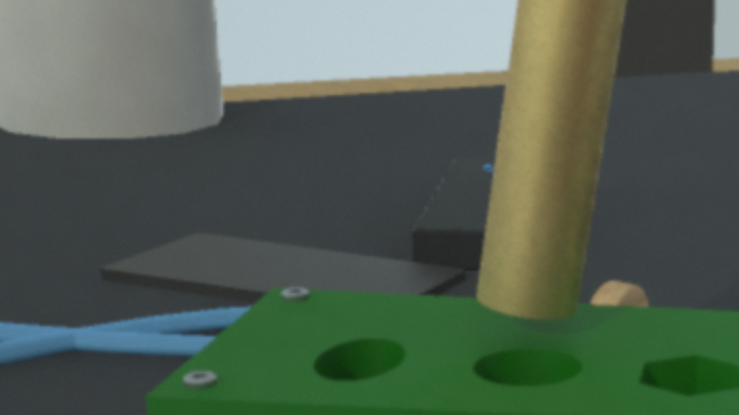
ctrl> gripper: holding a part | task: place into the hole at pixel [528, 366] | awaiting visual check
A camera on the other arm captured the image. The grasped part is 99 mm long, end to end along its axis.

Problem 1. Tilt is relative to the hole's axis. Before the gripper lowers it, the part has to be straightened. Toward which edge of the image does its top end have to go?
Left

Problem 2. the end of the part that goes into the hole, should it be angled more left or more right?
right

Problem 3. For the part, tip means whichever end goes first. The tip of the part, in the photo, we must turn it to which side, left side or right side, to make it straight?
right

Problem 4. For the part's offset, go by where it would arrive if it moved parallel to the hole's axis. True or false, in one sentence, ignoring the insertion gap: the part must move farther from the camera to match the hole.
False, it must not move farther from the camera.

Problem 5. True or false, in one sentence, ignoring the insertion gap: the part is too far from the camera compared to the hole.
True, it is too far from the camera.
